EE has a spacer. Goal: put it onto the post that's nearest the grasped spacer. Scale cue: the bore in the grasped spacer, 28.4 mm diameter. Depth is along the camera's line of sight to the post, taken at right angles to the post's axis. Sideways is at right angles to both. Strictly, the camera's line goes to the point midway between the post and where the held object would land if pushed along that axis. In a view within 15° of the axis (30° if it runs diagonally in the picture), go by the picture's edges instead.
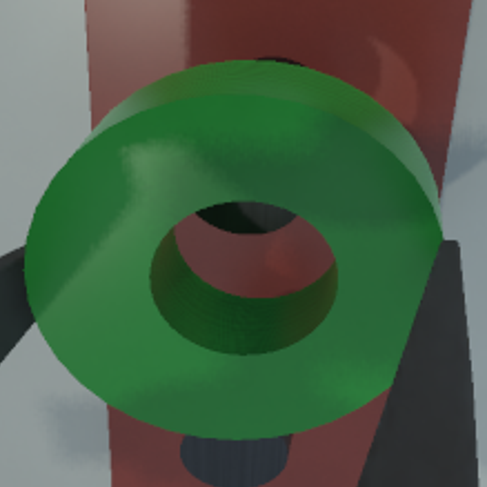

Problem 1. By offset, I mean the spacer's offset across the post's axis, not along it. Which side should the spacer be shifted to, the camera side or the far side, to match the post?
The camera side, 5.2 mm.
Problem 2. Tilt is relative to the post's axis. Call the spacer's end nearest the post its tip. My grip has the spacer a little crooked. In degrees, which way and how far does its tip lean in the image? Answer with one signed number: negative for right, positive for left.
2°
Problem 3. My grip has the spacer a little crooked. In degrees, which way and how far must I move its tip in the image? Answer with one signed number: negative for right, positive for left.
-2°
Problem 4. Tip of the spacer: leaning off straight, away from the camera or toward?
Away
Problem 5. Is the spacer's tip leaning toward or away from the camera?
It's leaning away from the camera.
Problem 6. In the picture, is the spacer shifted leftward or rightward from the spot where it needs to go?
It's shifted rightward.
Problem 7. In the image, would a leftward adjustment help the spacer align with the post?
Yes
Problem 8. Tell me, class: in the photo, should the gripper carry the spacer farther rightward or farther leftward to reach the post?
It should carry it farther leftward.
